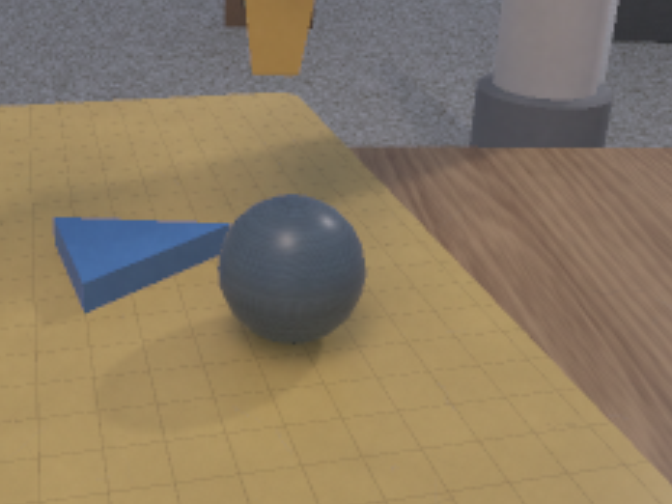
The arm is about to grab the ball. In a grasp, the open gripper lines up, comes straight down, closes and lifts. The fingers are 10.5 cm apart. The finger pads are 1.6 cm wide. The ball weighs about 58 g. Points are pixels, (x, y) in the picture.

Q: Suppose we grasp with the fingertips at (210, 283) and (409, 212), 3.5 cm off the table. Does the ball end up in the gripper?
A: Yes.
